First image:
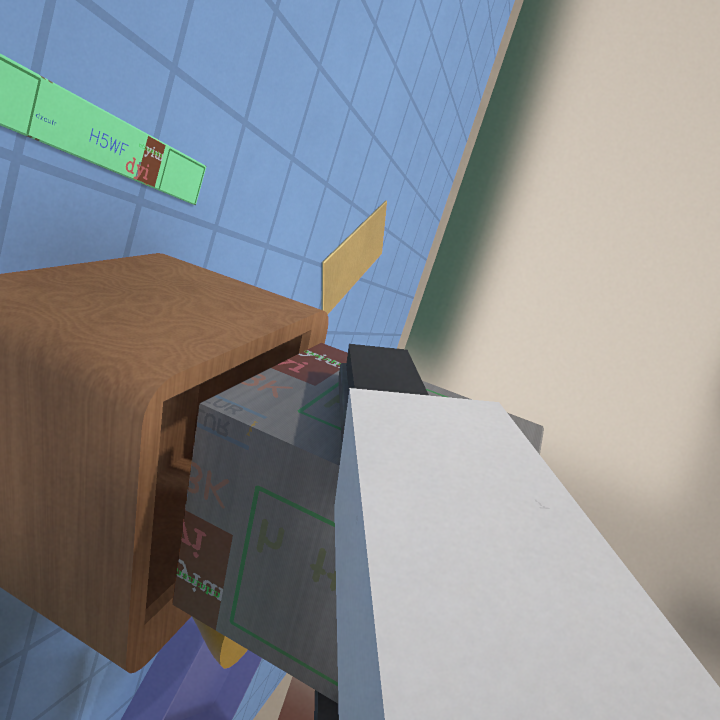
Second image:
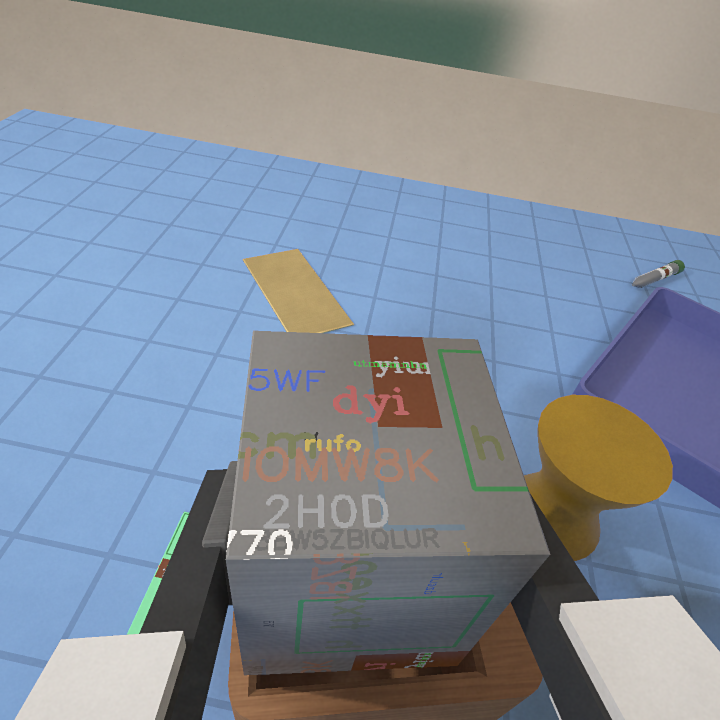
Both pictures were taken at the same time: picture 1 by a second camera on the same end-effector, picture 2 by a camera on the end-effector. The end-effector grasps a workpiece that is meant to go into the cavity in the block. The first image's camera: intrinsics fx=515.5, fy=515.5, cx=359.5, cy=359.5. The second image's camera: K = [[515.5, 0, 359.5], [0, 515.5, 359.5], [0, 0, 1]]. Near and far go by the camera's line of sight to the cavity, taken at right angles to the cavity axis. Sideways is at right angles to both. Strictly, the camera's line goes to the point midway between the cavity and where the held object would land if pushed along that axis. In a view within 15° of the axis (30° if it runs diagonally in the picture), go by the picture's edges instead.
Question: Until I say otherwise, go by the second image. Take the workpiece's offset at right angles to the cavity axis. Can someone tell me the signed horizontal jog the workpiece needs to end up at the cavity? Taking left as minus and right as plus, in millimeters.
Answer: +3.8 mm
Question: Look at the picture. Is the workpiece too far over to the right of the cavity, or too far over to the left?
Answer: left
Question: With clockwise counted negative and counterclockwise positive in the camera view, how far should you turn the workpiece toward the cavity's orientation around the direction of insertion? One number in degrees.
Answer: +2°
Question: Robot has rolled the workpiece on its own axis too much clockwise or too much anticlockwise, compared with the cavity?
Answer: clockwise
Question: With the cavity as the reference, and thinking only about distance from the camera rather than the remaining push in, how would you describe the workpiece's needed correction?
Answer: Further from the camera
